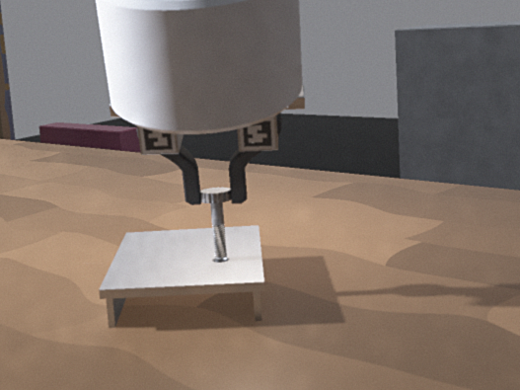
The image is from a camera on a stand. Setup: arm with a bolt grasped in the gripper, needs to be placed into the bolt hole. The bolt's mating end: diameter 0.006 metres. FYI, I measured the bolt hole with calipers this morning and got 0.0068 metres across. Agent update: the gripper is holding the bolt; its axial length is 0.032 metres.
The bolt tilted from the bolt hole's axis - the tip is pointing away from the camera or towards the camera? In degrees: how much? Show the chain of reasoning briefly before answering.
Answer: If it were straight, the bolt would be seen about 72° from end-on
It's seen about 75° from end-on
Its top leans 75 - 72 = 3° away from the camera, so its tip points towards the camera
Answer: Towards, 3°

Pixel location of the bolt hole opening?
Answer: (220, 259)

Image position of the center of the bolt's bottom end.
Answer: (221, 257)

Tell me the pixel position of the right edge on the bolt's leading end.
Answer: (227, 256)

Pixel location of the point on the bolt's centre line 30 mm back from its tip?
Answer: (215, 194)

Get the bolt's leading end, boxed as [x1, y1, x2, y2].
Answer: [214, 255, 227, 258]

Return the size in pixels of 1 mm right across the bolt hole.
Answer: 2.1

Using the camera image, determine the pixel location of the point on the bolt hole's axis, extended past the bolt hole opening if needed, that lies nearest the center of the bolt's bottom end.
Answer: (220, 257)

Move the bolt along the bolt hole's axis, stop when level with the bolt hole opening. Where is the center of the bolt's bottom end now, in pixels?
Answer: (221, 259)

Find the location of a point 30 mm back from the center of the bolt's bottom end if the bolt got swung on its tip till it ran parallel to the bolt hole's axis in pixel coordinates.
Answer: (216, 194)
